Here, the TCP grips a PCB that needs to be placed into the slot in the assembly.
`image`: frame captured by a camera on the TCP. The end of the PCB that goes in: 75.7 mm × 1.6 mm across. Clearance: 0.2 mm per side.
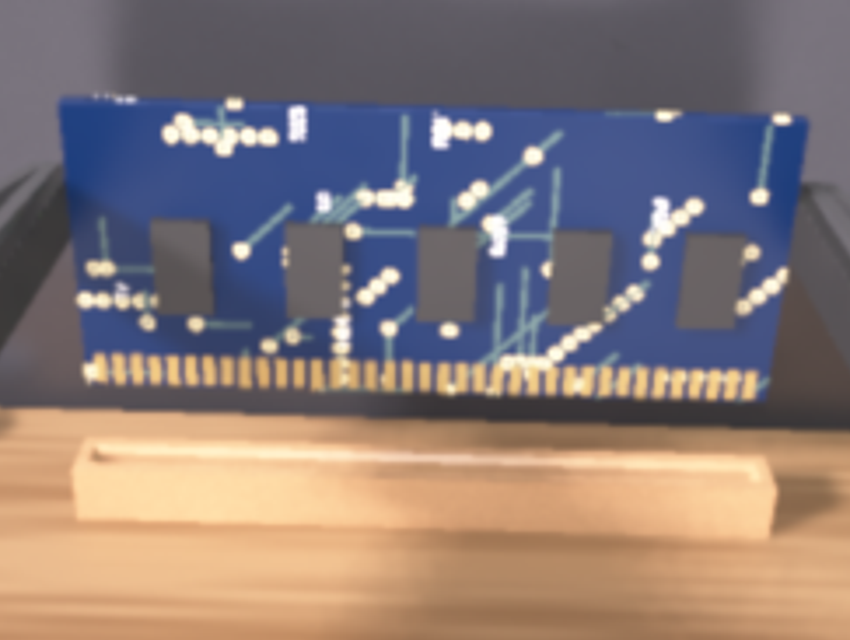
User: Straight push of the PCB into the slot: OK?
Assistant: Yes. It's lined up and straight, so slide it straight in.
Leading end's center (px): [426, 389]
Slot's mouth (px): [424, 462]
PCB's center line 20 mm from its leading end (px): [430, 231]
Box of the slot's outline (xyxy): [106, 448, 743, 477]
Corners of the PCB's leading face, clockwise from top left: [105, 376], [746, 393], [750, 402], [101, 384]
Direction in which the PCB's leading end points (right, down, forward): [-0.02, 0.92, 0.39]
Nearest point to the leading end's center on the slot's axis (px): [427, 389]
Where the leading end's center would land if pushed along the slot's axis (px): [424, 462]
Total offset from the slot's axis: 0.0 cm
